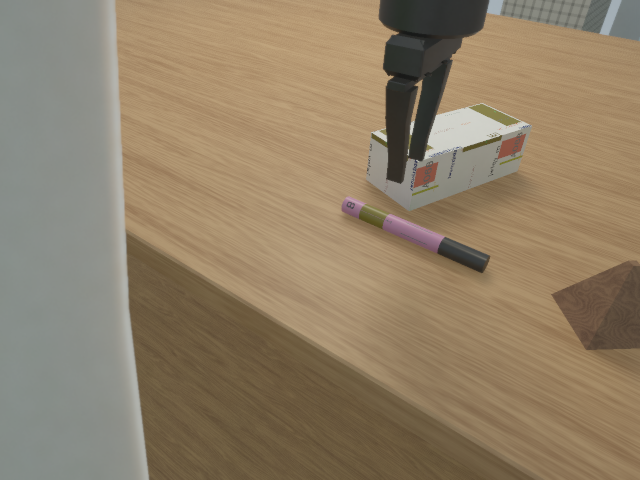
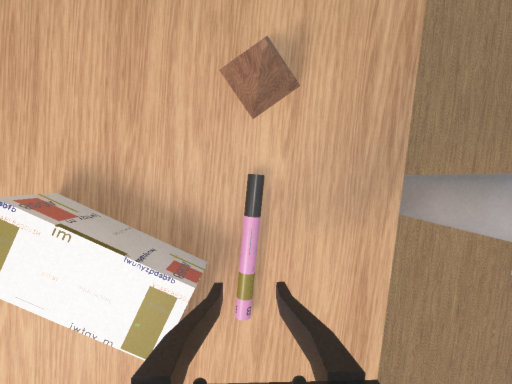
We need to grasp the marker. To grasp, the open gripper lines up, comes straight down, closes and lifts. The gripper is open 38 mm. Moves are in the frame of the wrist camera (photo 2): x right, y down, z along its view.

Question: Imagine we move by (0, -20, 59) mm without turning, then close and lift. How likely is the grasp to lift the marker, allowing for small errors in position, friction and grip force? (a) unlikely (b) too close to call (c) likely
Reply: c

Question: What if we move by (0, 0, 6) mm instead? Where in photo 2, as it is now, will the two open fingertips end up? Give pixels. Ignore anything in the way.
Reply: (223, 287) and (275, 287)

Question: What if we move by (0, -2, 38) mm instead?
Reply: (229, 269) and (272, 269)

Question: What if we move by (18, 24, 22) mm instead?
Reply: (249, 308) and (295, 307)
